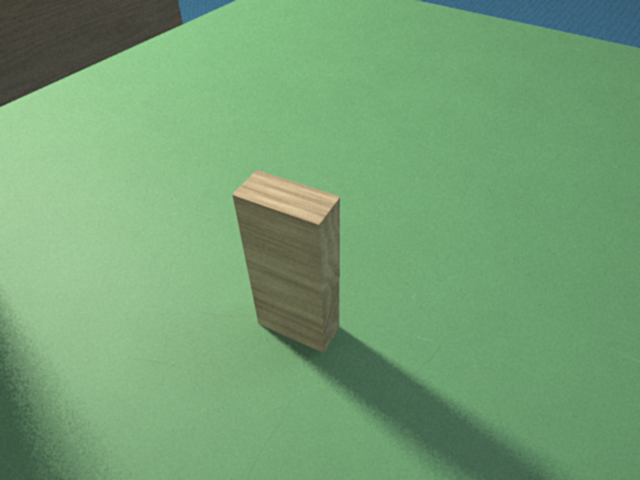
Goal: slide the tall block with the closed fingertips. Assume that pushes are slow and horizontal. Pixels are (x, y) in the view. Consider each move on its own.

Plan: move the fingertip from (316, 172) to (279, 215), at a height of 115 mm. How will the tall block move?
It starts to tip over.

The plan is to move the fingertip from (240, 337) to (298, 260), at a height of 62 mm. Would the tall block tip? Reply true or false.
true
